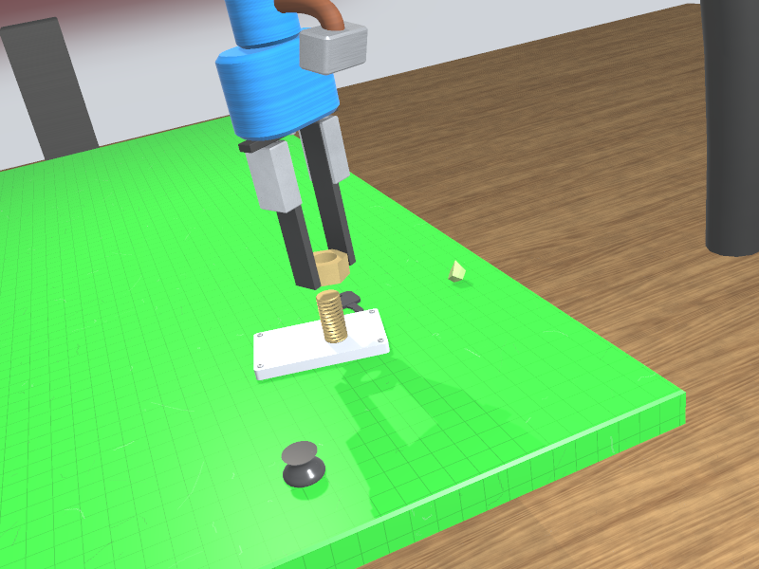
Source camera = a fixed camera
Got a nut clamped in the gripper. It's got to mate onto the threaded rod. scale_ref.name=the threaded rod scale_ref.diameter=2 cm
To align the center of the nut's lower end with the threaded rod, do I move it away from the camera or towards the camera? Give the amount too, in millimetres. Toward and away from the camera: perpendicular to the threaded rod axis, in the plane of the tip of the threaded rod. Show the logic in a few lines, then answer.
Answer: Bottom at (327, 277), threaded rod at (327, 295)
Gap along the axis ≈ 16.4 mm
Pushed straight on, it lands at (330, 295)
Its miss has a component of 1.5 px towards the camera
Scale that way ≈ 0.55 px/mm
Offset = 1.5 / 0.55 = 2.7 mm
=> Away, 2.7 mm
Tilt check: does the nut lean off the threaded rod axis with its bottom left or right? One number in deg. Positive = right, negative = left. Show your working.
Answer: Bottom at (327, 277)
10 mm back along its center line: (325, 266)
If it were straight, that would be at (324, 266)
The difference has a component of 0.5 px right
At about 1.28 px/mm, that's 0.5 / 1.28 = 0.4 mm
Its top leans asin(0.4 / 10) = 2° that way, so its bottom points left
=> -2
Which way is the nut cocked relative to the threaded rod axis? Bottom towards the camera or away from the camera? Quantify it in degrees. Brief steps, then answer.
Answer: If it were straight, the nut would be seen about 65° from end-on
It's seen about 67° from end-on
Its top leans 67 - 65 = 2° away from the camera, so its bottom points towards the camera
=> Towards, 2°
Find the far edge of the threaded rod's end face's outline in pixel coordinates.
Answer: (326, 290)
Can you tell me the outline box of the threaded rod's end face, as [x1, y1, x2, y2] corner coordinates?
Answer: [316, 289, 338, 300]
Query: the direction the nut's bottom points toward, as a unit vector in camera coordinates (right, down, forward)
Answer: [0.12, 0.91, 0.40]
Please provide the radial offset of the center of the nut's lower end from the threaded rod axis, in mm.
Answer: 3.7 mm
